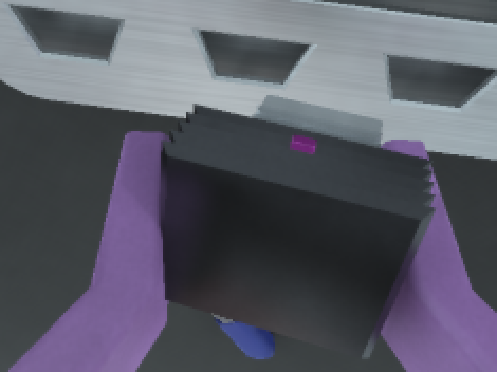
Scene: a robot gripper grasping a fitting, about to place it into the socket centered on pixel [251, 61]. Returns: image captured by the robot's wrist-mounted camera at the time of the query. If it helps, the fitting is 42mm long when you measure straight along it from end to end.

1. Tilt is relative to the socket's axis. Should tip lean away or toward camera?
toward

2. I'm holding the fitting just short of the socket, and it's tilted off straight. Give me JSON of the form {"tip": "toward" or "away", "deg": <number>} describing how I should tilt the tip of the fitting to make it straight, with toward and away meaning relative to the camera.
{"tip": "toward", "deg": 14}

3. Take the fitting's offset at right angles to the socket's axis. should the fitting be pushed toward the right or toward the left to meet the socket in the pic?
toward the left

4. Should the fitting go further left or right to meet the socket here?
left

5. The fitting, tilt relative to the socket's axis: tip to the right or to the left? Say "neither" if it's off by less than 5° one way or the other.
Right

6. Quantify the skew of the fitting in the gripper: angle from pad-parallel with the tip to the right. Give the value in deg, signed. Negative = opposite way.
18
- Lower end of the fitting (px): (319, 127)
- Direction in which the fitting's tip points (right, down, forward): [0.27, -0.56, 0.78]
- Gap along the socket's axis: 19 mm
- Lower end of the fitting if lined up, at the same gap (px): (241, 117)
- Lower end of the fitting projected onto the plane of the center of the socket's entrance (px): (320, 69)
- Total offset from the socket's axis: 15 mm
